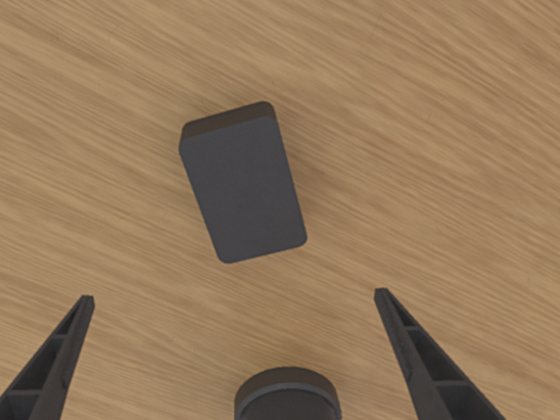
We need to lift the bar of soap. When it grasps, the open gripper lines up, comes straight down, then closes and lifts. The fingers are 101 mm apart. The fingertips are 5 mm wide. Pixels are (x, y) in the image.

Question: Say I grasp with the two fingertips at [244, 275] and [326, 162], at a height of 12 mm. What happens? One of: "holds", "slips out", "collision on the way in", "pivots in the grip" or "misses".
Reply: slips out
